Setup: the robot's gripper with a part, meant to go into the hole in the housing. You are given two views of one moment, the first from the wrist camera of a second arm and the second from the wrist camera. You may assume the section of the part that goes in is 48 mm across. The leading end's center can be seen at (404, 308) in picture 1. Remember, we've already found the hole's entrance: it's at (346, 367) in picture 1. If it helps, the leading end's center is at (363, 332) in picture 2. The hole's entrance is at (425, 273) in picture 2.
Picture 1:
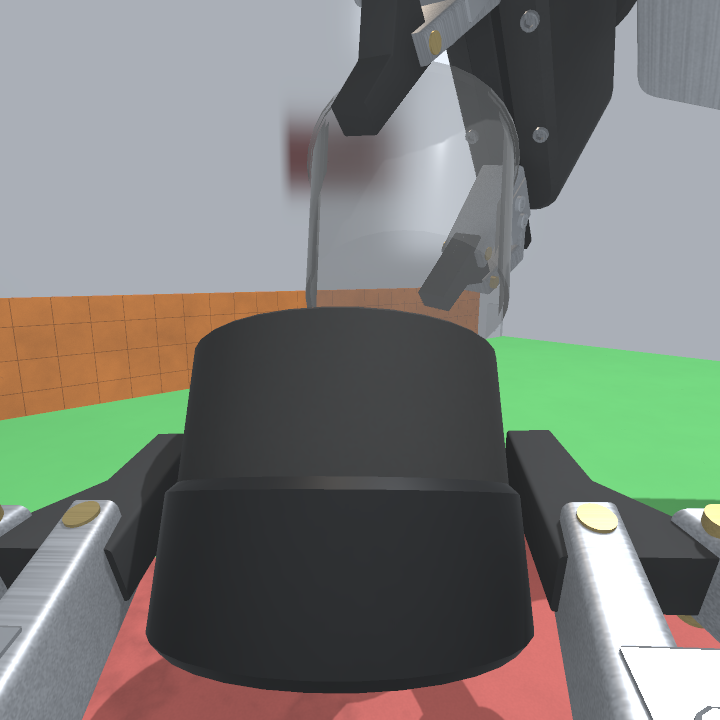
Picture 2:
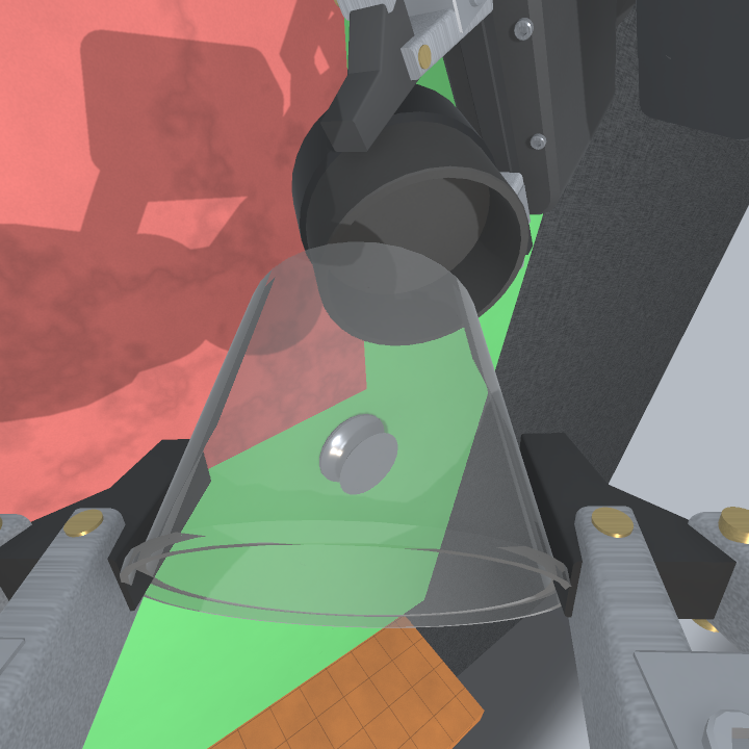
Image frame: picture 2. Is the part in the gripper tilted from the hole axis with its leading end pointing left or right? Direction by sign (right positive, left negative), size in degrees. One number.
14
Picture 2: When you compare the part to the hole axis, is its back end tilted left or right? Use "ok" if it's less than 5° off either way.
left
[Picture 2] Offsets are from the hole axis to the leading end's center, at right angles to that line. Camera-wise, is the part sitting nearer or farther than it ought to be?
nearer
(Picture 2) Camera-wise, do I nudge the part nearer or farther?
farther
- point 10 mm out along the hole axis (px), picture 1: (347, 319)
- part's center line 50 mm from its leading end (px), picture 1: (410, 179)
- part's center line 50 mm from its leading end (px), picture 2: (350, 584)
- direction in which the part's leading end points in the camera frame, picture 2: [0.02, -0.81, 0.58]
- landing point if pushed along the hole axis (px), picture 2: (345, 273)
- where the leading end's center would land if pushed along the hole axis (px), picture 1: (406, 389)
